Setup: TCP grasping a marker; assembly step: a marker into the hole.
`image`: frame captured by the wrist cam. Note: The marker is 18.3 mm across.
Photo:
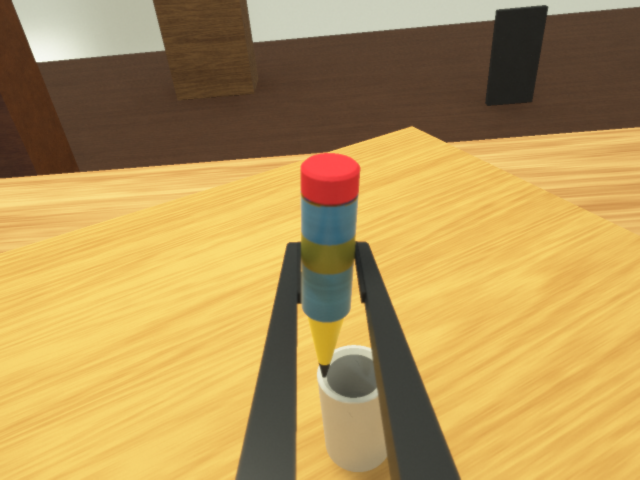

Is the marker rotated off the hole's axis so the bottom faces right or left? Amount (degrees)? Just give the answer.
Left, 5 deg
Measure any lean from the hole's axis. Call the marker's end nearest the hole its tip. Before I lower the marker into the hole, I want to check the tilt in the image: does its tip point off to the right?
No
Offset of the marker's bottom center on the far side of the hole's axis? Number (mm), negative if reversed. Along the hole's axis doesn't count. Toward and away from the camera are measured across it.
-3
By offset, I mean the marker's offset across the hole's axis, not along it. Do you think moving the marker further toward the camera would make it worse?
Yes
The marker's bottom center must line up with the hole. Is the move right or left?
Right
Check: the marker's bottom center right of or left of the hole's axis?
Left
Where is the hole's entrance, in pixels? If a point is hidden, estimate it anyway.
(353, 372)
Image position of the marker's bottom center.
(324, 376)
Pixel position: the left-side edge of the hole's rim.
(326, 374)
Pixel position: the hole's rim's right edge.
(380, 369)
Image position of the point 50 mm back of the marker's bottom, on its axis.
(326, 282)
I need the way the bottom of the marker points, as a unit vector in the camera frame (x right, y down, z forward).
[-0.01, 0.82, 0.57]
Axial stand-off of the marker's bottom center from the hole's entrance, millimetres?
3 mm
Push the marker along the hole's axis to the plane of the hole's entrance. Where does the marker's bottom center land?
(324, 380)
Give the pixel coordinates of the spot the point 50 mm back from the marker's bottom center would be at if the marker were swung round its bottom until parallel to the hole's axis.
(313, 283)
